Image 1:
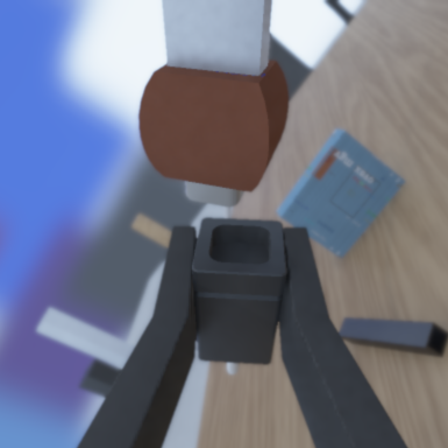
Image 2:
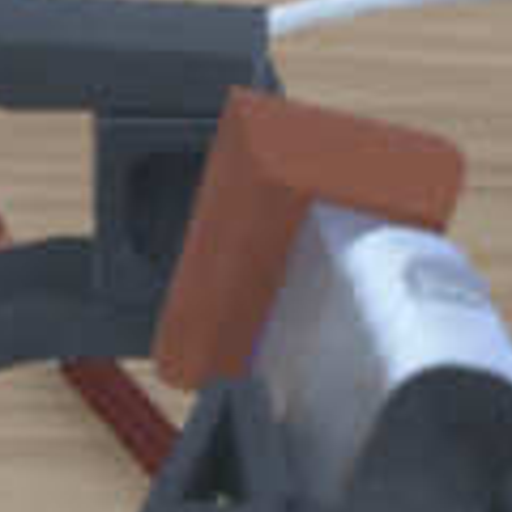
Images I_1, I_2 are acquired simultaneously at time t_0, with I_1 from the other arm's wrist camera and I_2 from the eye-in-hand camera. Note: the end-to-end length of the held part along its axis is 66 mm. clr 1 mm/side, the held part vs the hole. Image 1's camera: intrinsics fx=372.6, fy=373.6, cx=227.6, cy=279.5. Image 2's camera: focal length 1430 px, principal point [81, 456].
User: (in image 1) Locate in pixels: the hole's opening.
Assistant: [240, 243]
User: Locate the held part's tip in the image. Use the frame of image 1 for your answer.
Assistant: [218, 190]
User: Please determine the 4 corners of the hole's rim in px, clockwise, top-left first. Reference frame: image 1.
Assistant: [213, 224], [270, 226], [271, 264], [207, 261]
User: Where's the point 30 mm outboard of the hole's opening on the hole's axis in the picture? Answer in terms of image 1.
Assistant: [246, 126]
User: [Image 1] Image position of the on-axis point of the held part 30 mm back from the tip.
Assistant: [217, 56]
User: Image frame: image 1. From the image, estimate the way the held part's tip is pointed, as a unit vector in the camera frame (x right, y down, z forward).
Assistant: [-0.02, 0.72, 0.69]
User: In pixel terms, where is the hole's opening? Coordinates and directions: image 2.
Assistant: [194, 217]
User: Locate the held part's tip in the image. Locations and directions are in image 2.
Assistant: [278, 195]
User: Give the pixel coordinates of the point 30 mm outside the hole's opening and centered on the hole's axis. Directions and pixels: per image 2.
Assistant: [216, 331]
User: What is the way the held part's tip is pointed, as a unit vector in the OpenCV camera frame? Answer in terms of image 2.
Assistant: [0.00, -0.51, 0.86]
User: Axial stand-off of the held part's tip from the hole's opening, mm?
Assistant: 10.3 mm
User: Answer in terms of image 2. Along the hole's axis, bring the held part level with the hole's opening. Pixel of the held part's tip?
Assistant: [267, 163]
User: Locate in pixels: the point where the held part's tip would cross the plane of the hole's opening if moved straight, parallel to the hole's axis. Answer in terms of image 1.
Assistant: [218, 224]
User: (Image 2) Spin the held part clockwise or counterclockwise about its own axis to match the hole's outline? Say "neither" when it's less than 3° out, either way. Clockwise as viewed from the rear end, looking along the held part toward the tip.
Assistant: Counterclockwise
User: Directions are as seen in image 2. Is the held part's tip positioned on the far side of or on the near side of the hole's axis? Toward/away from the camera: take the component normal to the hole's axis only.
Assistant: Near side
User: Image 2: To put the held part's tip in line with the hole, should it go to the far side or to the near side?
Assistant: Far side
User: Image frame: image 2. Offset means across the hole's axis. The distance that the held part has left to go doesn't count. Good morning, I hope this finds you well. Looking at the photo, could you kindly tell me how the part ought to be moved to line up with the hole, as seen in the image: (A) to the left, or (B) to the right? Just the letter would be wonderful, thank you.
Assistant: A
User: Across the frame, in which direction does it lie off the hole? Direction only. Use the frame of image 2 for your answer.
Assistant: right
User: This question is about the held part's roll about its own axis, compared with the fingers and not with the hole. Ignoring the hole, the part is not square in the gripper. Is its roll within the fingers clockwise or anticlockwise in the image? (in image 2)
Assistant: Clockwise
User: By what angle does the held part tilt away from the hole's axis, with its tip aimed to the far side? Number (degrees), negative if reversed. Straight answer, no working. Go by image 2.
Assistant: 0
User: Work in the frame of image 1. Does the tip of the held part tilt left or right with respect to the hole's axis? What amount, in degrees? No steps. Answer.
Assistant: 0°
